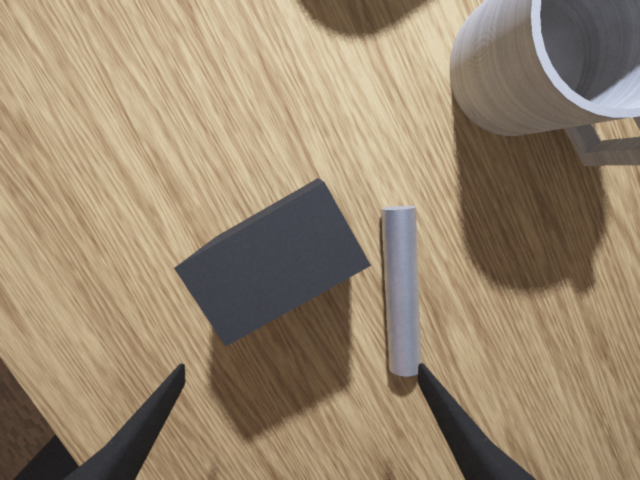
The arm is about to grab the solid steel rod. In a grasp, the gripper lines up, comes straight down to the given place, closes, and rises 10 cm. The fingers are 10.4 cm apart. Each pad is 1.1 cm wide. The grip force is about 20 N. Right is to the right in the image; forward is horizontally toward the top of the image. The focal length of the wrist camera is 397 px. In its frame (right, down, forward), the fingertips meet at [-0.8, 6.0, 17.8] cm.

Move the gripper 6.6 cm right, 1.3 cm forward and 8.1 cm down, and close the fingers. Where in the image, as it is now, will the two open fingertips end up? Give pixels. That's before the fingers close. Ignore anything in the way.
[325, 288] and [484, 289]

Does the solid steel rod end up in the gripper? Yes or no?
Yes

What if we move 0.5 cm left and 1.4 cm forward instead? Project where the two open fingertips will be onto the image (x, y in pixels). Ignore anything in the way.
[171, 343] and [407, 343]

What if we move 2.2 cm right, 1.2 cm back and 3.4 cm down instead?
[246, 360] and [439, 360]
